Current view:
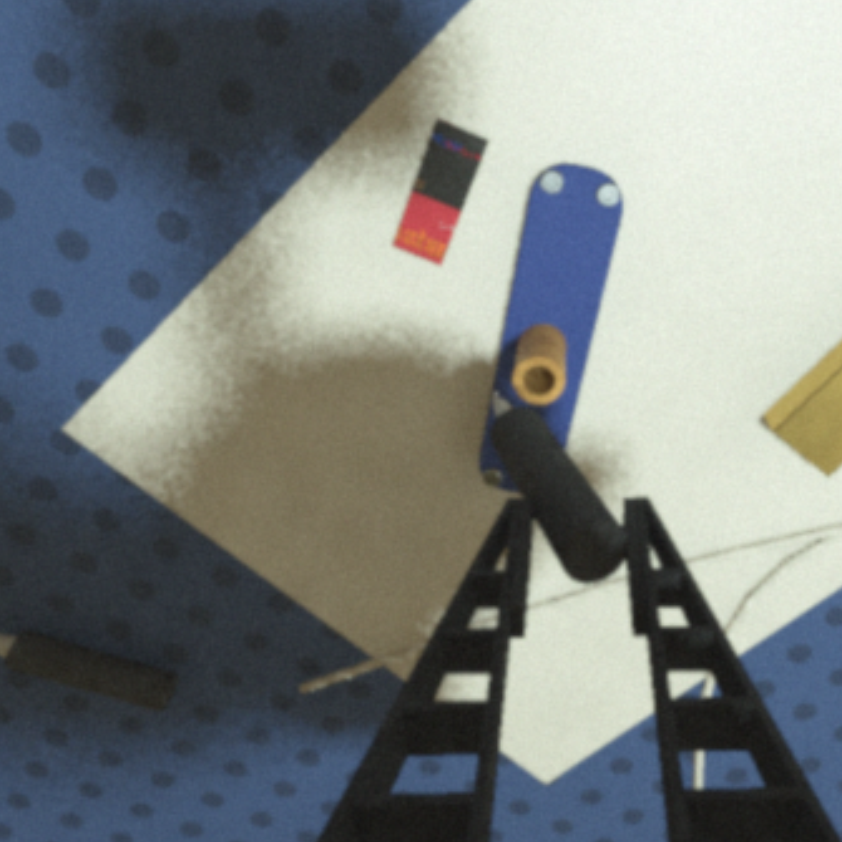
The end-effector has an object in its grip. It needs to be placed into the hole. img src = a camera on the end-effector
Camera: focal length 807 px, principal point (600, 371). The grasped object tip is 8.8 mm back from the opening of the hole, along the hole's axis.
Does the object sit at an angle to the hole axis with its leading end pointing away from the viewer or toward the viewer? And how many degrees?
5 deg away
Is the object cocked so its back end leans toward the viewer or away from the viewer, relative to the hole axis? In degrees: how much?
5 deg toward
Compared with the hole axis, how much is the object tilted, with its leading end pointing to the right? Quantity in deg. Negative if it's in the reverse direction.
-19
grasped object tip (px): (494, 396)
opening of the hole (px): (539, 380)
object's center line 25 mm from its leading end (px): (520, 436)
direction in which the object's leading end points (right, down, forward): [-0.36, -0.36, 0.86]
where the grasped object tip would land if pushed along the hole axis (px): (497, 382)
